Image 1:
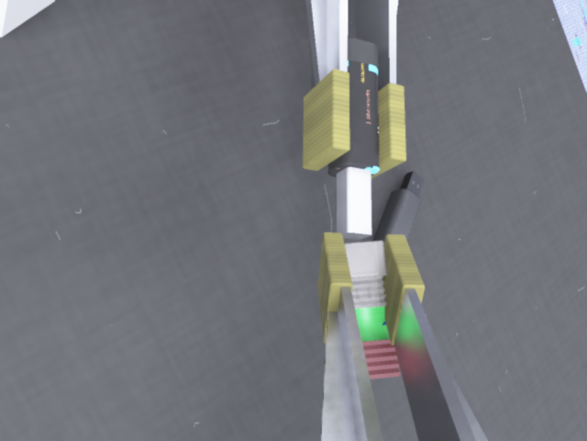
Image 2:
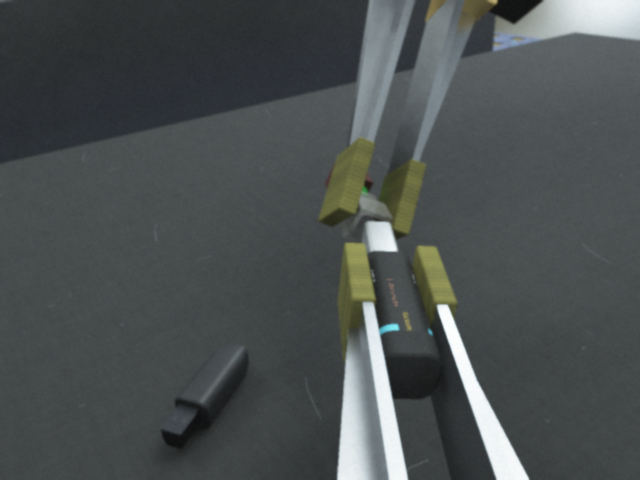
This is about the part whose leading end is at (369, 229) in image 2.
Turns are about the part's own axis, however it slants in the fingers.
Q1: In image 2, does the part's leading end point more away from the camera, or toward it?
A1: toward
